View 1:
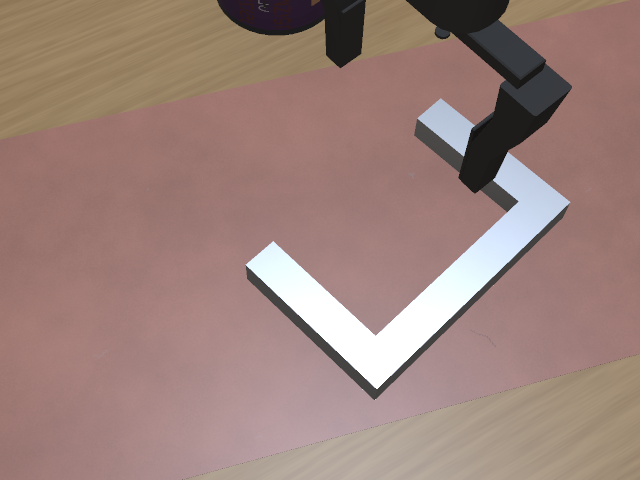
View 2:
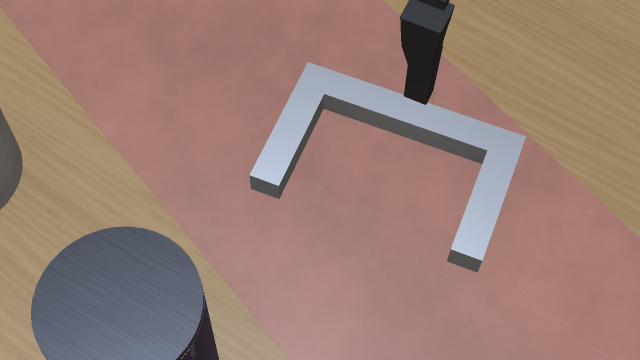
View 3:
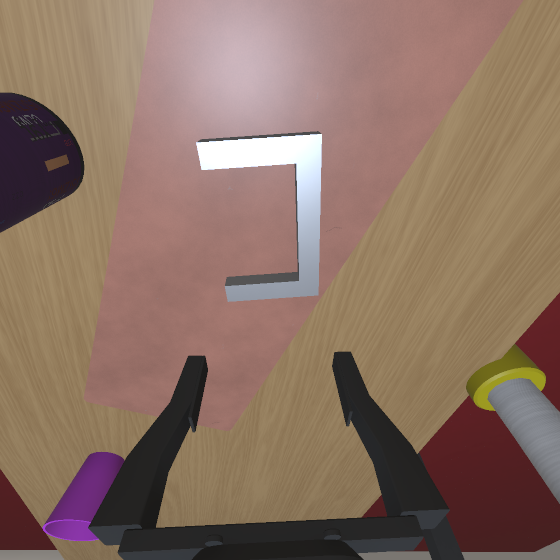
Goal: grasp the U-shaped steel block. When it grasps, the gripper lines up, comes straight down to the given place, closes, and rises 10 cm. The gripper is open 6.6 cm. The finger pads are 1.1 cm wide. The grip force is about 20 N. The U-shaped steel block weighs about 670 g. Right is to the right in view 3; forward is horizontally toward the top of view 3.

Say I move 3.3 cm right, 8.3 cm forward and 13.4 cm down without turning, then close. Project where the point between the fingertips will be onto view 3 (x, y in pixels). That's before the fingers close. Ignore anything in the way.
(310, 145)

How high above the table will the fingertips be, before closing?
0.5 cm

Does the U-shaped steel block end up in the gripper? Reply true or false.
false

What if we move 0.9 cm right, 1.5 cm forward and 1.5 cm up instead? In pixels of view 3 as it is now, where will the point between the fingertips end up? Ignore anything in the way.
(289, 364)

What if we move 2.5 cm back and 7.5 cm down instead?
(269, 307)

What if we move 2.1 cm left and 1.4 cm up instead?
(227, 384)

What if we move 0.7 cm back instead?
(270, 369)

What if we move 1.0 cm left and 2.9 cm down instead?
(253, 324)

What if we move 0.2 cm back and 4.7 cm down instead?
(269, 306)

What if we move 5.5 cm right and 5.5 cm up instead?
(420, 471)

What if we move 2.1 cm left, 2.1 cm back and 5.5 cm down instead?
(240, 321)
